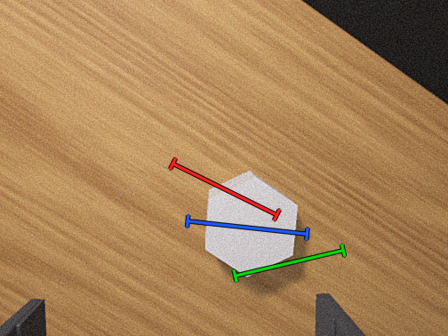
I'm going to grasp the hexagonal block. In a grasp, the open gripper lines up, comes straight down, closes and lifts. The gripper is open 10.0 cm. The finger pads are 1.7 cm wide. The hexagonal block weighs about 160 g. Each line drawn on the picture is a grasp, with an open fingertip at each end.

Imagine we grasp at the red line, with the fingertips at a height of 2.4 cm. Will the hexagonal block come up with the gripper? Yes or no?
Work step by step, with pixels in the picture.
Open fingertips: (172, 163) and (276, 214)
Way in: a finger hits the hexagonal block at (285, 211).
Answer: No
